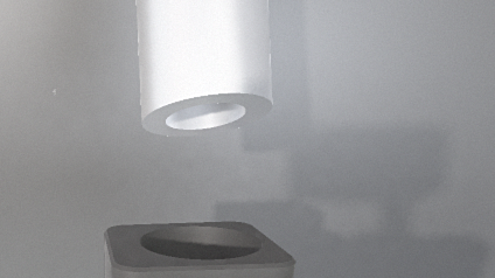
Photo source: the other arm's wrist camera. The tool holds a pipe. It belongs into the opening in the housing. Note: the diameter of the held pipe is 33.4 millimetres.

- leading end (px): [205, 117]
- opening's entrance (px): [199, 241]
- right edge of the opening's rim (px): [262, 243]
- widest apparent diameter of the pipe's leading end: 132 px
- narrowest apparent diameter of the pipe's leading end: 39 px
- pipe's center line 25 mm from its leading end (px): [200, 22]
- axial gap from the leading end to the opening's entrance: 32.7 mm
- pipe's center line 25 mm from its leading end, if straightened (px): [212, 10]
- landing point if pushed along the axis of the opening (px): [197, 236]
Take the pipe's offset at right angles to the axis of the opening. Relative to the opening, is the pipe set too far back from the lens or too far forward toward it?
Too far back from the lens, 5.0 mm.
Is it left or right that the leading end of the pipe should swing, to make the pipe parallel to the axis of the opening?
left
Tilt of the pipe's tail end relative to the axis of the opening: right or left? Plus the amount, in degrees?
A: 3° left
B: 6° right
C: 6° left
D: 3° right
C
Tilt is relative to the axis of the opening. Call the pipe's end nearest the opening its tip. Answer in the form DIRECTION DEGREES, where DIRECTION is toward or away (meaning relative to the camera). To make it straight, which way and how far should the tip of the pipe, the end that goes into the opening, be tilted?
away 21
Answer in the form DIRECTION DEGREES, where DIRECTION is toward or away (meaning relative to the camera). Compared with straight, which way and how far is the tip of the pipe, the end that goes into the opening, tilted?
toward 21
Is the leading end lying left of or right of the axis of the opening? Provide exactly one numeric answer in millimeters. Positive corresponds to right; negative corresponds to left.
-0.7
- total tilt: 22°
